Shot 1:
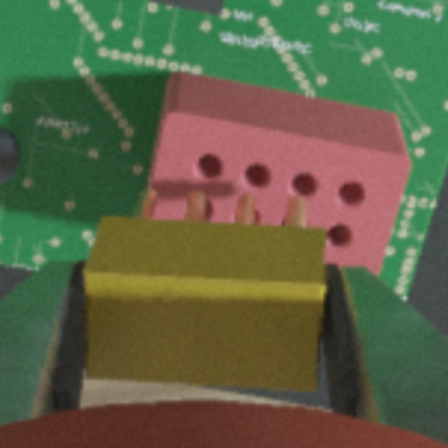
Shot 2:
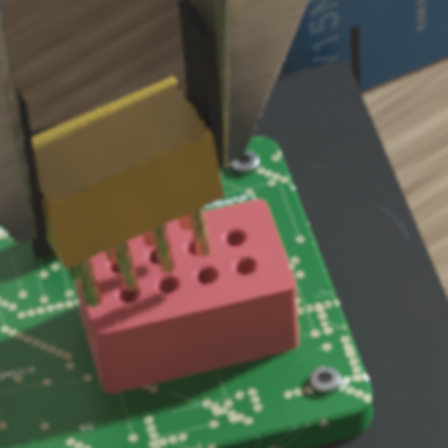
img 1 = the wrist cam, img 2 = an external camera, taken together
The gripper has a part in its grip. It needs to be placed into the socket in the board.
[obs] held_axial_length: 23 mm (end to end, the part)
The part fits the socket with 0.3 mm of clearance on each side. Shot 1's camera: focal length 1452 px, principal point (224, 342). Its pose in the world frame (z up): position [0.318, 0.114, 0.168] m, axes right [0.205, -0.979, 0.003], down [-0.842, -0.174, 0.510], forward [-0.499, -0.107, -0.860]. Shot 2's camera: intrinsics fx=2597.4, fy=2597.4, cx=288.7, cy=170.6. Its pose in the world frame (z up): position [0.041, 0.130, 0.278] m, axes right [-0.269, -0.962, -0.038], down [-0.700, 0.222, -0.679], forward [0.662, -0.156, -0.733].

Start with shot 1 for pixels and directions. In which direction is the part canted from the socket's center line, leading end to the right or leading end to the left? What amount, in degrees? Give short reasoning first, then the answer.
Leading end at (221, 223)
20 mm back along its center line: (205, 317)
If it were straight, that would be at (222, 319)
The difference has a component of 16.5 px to the left
At about 10.9 px/mm, that's 16.5 / 10.9 = 1.5 mm
Its tail end leans asin(1.5 / 20) = 4° that way, so its leading end points to the right
So: right, 4°
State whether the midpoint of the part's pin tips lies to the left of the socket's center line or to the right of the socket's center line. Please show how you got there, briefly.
Leading end at (221, 223), socket at (274, 202)
Gap along the axis ≈ 4.1 mm
Pushed straight in, it lands at (221, 206)
Its miss has a component of 52.8 px to the left
Scale that way ≈ 9.44 px/mm
Offset = 52.8 / 9.44 = 5.6 mm
So: left
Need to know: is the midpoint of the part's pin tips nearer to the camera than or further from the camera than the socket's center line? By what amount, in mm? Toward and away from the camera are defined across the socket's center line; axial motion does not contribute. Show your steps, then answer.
Shot 1: leading end at (221, 223), socket at (274, 202)
Shot 2: leading end at (141, 262), socket at (181, 265)
Let g be the gap along the axis, d the offset away from shot 1's camera, and s the offset to the right in shot 1
s ≈ -5.6 mm
In shot 1 it looks 1.7 mm out along the axis: 0.43 g + 0.9 d + 0.04 s = 1.7
In shot 2 it looks 0.9 mm out along the axis: 0.66 g - 0.69 d + 0.31 s = 0.9
Solving: g = 4.2 mm, d = 0.2 mm
So: further, 0.2 mm
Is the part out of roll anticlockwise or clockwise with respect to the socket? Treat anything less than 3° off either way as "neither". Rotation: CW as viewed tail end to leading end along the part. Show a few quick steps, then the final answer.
Across its leading end, its midline runs from (141, 219) to (302, 227)
Matched to the socket, that would run from (142, 205) to (300, 240)
So it's rolled about 11° anticlockwise
So: anticlockwise
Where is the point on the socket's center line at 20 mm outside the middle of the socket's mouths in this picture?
(281, 293)
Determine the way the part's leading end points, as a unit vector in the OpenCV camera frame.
[0.07, -0.50, 0.86]
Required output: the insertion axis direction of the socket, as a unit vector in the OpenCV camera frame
[0.00, -0.51, 0.86]
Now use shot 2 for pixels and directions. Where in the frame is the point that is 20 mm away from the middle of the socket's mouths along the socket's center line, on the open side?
(170, 157)
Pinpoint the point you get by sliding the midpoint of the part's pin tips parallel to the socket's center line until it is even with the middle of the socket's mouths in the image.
(143, 283)
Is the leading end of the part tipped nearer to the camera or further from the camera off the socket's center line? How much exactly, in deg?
further, 1°
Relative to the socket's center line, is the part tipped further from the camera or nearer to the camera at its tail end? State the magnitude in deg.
nearer, 1°
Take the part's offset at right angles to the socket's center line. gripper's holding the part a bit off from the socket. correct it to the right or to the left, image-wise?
to the right
